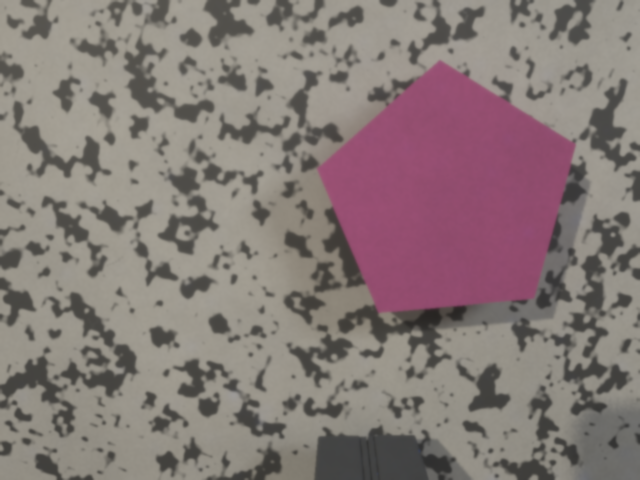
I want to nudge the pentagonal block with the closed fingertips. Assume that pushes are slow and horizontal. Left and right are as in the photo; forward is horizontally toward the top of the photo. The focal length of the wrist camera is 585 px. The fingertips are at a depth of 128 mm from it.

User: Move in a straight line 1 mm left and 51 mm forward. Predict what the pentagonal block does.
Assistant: It slides, and turns clockwise by about 20° (seen from above).

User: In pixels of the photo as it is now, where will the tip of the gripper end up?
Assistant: (365, 236)

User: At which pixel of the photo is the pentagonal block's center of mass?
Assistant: (441, 197)
